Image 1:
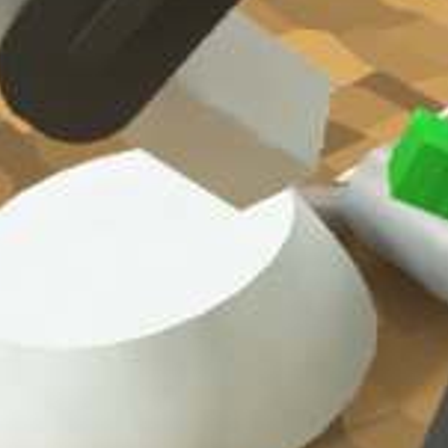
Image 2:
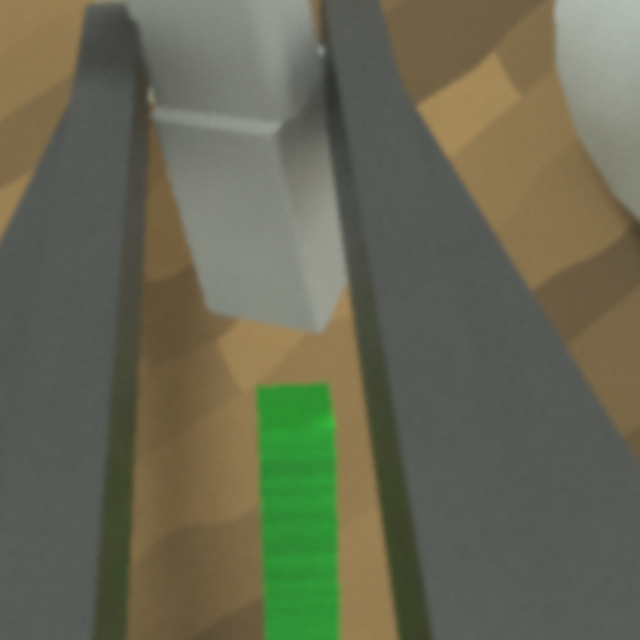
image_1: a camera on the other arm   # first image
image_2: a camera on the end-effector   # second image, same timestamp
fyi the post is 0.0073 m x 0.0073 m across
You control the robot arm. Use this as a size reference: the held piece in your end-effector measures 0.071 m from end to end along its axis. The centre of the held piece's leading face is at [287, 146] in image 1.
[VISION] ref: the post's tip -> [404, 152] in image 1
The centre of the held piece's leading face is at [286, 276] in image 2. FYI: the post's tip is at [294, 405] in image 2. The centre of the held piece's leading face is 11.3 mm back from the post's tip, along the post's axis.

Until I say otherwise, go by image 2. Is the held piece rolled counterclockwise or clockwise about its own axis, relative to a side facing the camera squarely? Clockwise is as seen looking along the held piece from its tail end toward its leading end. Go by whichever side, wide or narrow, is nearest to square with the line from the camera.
Clockwise
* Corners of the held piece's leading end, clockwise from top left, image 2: [254, 222], [366, 240], [322, 336], [204, 313]
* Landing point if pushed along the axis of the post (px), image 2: [289, 379]
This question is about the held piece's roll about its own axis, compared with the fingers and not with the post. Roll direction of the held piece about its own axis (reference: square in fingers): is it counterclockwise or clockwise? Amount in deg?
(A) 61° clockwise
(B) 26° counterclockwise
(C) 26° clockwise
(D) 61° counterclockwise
C
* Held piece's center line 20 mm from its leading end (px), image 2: [247, 119]
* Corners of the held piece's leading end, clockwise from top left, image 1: [261, 119], [337, 76], [317, 176], [238, 215]
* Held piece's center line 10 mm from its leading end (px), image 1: [213, 96]
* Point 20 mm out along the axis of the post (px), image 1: [228, 77]
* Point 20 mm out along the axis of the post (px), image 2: [289, 215]
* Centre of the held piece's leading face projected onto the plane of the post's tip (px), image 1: [385, 186]
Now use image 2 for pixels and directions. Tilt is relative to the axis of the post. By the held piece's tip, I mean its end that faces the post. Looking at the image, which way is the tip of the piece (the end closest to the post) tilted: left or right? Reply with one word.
right
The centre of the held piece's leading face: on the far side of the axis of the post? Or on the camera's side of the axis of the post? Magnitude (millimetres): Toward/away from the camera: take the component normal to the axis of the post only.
4 mm to the far side
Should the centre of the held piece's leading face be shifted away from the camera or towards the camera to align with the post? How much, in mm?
4 mm towards
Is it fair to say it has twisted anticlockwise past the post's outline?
No
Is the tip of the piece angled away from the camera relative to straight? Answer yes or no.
yes
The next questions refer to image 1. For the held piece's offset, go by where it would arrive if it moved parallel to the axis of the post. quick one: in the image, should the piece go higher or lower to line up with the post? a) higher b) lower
a
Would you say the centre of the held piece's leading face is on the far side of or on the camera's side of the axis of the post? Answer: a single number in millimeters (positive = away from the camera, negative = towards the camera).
2
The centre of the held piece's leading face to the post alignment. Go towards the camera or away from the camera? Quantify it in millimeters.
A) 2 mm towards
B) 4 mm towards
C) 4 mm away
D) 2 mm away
A
